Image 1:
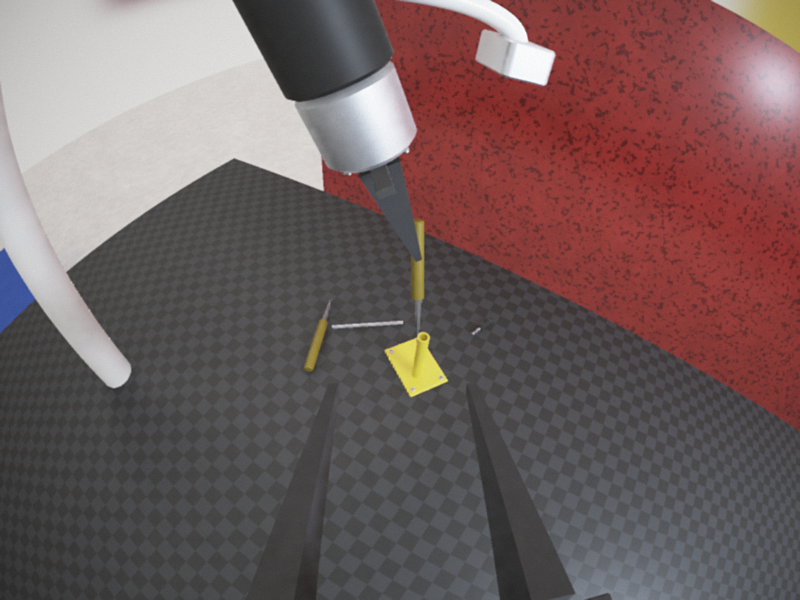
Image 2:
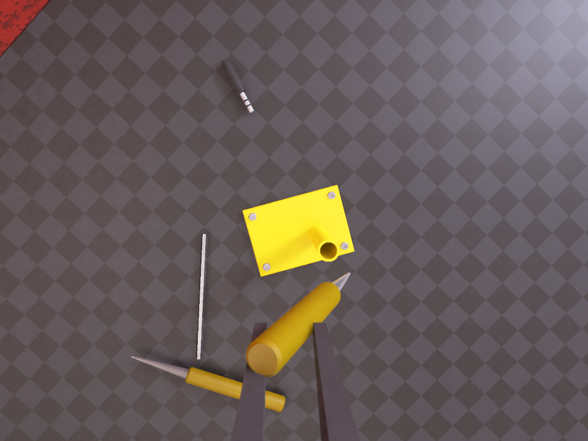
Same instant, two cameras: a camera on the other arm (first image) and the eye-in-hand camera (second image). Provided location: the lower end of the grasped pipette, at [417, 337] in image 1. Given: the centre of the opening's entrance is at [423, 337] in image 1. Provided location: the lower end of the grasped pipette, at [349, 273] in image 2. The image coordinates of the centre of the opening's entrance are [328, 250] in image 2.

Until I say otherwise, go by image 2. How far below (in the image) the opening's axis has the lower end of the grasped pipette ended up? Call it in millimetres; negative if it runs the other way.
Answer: 8.7
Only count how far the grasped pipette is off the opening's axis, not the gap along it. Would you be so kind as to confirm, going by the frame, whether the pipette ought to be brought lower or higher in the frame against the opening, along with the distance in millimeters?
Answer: Higher, 8.7 mm
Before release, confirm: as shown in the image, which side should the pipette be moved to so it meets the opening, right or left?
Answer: Left
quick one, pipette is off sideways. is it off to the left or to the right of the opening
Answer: to the right
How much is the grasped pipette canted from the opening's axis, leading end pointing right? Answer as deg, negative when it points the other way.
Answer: 21
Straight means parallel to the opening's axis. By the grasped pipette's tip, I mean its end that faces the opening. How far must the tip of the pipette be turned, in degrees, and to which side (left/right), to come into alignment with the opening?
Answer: 21 degrees, left
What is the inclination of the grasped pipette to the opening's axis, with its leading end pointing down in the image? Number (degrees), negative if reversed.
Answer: -1
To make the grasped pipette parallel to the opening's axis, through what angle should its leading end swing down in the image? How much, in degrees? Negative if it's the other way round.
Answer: 1
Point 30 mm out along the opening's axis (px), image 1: [427, 317]
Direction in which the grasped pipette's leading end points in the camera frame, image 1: [0.03, 0.88, 0.47]
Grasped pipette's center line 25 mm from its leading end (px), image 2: [336, 286]
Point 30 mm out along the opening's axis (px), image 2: [336, 261]
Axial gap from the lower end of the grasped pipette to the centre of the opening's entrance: 13.7 mm
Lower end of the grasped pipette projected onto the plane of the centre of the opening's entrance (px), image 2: [344, 267]
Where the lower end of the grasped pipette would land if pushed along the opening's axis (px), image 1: [416, 345]
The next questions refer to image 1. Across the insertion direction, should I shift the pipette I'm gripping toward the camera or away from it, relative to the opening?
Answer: I should shift it away from the camera.
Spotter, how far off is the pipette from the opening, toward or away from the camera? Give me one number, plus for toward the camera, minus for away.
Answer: +11.0 mm
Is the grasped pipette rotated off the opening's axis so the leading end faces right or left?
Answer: Right
